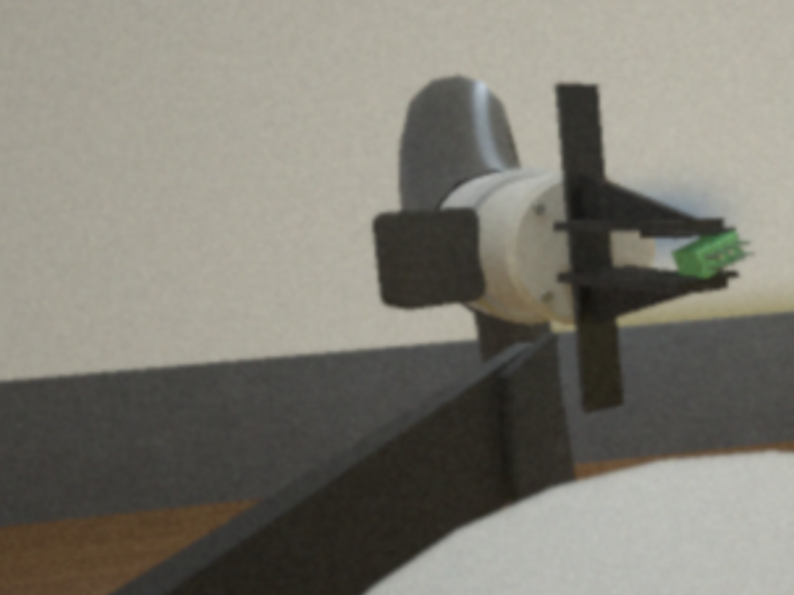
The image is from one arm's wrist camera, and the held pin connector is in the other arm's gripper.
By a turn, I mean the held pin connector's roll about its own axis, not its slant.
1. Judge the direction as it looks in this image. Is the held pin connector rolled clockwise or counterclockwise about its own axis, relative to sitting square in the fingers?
Counterclockwise
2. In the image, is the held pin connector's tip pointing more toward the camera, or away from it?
Toward
